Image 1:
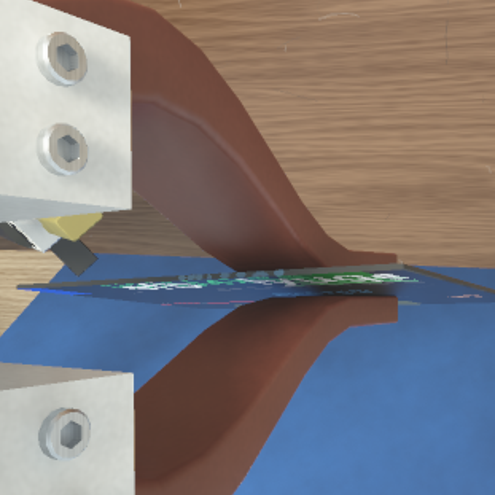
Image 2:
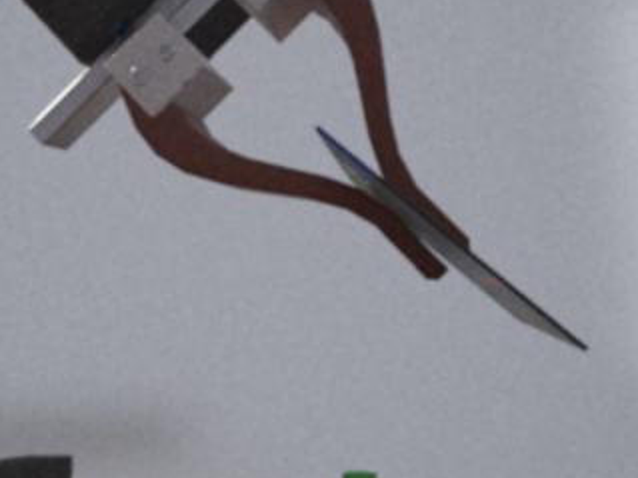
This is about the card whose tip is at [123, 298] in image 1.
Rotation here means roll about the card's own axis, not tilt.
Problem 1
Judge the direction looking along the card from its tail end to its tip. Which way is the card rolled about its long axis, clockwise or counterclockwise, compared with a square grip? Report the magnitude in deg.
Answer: Clockwise, 6°
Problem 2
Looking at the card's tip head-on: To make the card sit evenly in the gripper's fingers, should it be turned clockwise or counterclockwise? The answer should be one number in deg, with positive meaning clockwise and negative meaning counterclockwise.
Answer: +6
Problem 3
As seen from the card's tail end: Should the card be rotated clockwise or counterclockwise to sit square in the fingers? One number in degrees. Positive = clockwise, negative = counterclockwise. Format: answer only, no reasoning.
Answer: -6
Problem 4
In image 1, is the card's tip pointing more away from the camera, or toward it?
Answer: Away
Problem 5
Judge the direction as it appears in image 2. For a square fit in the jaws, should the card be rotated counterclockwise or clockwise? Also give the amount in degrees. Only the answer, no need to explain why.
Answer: Clockwise, 6°
